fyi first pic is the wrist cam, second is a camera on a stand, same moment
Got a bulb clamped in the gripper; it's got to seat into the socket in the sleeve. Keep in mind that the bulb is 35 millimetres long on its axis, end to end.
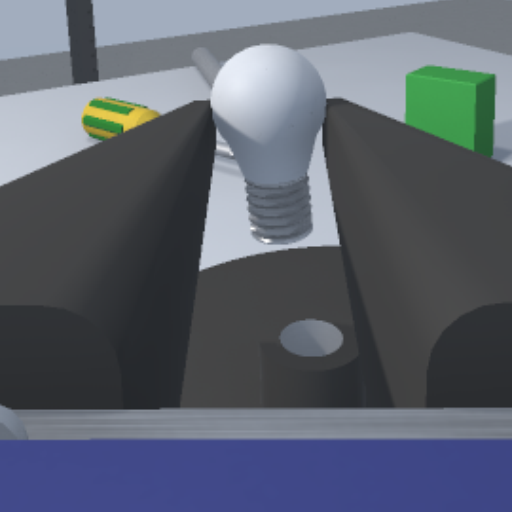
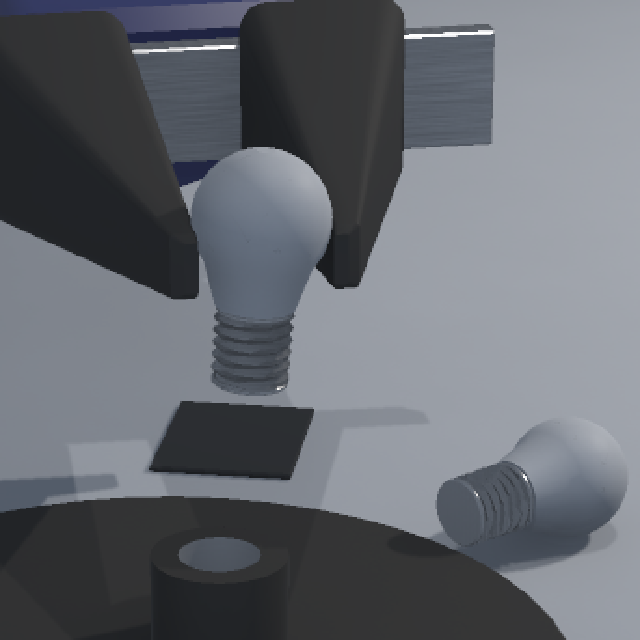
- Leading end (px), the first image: (282, 230)
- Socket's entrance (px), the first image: (311, 337)
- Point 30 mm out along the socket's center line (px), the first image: (308, 197)
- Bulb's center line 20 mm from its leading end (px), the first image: (271, 129)
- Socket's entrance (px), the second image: (219, 554)
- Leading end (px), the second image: (249, 383)
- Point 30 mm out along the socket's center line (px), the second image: (219, 366)
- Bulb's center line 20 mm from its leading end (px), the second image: (258, 253)
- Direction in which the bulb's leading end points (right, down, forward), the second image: [-0.06, 0.92, 0.40]
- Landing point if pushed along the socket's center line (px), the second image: (248, 540)
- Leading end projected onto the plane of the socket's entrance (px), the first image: (285, 352)
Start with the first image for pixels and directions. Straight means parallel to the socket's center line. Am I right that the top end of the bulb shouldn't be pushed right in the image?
No
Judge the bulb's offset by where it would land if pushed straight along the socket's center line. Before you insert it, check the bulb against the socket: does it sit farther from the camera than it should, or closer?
Closer
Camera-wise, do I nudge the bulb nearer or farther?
farther
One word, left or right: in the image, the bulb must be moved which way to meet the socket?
right
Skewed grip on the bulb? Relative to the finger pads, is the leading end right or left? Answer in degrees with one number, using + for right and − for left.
5
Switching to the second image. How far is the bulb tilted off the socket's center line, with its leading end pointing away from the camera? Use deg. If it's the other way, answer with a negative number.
-1
